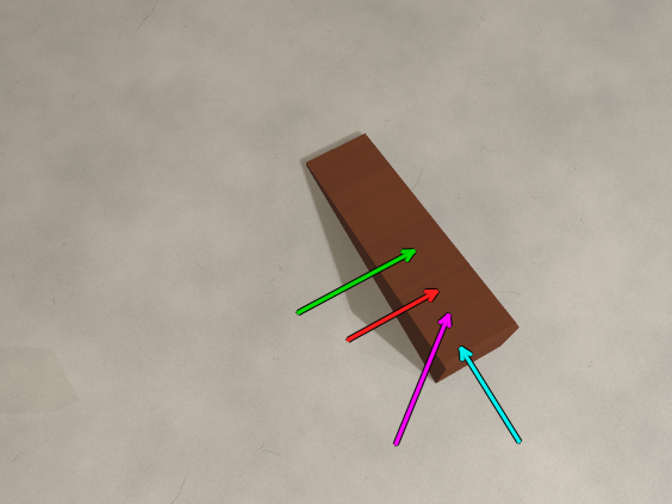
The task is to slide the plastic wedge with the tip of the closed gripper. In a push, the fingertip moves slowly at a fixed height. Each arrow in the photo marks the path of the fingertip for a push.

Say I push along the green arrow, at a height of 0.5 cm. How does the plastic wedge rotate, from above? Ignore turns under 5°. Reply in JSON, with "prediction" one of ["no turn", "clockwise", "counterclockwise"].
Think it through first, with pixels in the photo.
The push goes from [298, 312] to [413, 251].
In the photo, it goes mostly right.
The center of mass is at [418, 272]. Projected to the push's height, it's at [417, 277].
The push's line passes above the center of mass.
Pushing right, above the center of mass, turns it clockwise.
Answer: {"prediction": "clockwise"}
